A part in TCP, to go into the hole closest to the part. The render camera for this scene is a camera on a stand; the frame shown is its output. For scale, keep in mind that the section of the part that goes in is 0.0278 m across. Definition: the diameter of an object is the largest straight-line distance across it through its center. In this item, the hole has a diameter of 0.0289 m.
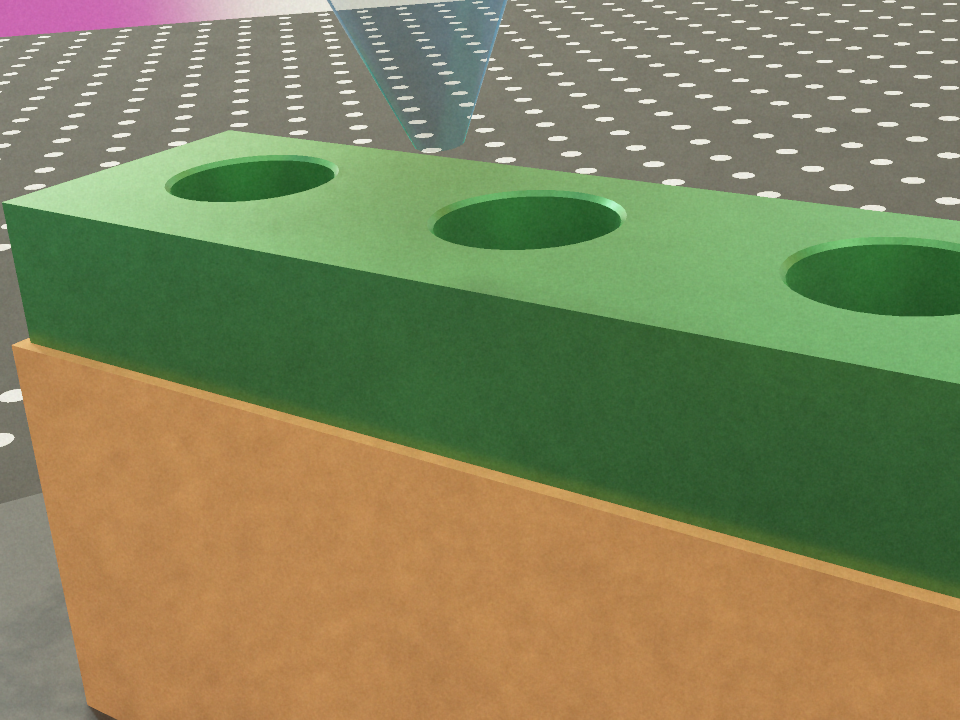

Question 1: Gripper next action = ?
Tilt the part's tail end 3° right and 4° away from the camera, pivoting on its bottom. Shift the part 12 mm right and 16 mm away from the camera. Then guide it straight in.
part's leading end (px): [439, 143]
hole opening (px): [526, 217]
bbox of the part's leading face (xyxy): [414, 135, 464, 151]
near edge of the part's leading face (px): [439, 151]
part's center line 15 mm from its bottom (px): [426, 35]
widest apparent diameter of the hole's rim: 188 px
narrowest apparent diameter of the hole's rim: 56 px
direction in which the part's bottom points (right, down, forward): [0.10, 0.89, 0.45]
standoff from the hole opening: 16 mm
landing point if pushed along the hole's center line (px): [447, 254]
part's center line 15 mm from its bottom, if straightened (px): [431, 33]
